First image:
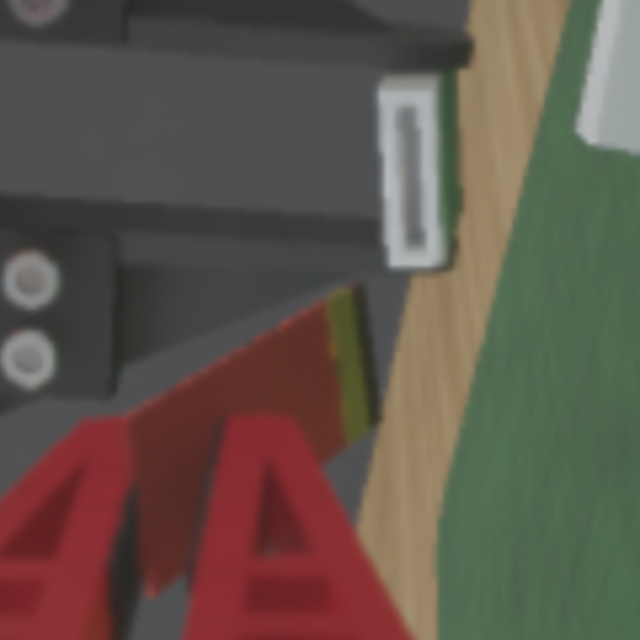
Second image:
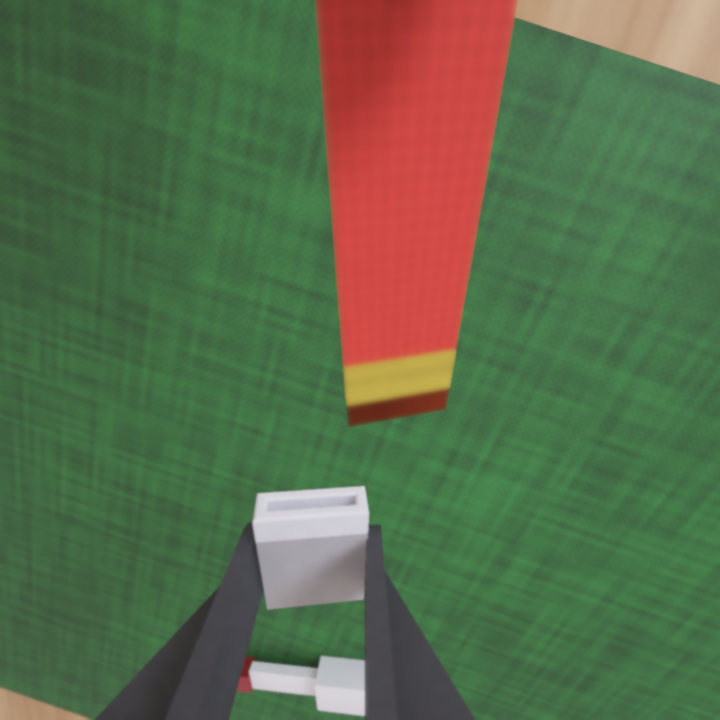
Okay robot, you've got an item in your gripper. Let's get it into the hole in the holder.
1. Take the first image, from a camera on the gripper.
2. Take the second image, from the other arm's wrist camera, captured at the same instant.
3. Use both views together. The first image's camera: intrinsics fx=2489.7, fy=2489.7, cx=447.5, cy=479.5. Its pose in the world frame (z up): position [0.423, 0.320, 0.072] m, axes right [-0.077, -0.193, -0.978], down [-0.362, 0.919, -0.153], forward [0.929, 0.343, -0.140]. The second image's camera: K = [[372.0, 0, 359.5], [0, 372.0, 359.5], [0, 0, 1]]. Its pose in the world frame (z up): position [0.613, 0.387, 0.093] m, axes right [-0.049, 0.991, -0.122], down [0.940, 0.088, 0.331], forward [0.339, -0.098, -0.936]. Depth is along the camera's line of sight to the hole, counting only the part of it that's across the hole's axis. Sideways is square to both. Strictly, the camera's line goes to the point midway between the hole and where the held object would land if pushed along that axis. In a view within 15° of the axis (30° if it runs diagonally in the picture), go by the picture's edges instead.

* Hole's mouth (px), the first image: (412, 178)
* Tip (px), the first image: (368, 351)
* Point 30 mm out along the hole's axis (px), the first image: (377, 256)
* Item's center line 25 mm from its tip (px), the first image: (275, 414)
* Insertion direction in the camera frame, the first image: [0.08, -0.33, 0.94]
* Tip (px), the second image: (397, 415)
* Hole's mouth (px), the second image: (311, 501)
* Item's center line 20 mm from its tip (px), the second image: (404, 276)
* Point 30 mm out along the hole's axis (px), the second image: (303, 327)
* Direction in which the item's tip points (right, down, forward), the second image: [0.03, 0.76, 0.65]
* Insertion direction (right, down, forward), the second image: [-0.03, 0.87, 0.49]
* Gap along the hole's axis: 18 mm
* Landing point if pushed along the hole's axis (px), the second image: (387, 510)
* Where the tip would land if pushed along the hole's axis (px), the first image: (390, 297)
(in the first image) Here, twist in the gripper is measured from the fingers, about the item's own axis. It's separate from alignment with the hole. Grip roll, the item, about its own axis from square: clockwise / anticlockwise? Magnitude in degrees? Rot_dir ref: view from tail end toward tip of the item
7° anticlockwise
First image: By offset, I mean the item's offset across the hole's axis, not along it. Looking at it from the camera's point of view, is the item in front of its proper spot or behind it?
behind
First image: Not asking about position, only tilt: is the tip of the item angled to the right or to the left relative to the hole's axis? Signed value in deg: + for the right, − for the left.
12
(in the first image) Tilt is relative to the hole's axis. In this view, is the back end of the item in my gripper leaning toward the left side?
Yes
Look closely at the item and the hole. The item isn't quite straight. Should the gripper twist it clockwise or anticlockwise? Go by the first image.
clockwise
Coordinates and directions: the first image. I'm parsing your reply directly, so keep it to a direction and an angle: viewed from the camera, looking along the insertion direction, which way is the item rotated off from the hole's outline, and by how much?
counterclockwise 5°
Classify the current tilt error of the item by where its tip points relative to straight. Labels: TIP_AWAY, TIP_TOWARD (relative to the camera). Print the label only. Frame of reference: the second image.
TIP_AWAY
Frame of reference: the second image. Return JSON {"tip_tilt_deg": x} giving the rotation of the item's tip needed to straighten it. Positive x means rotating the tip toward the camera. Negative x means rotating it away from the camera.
{"tip_tilt_deg": 11}
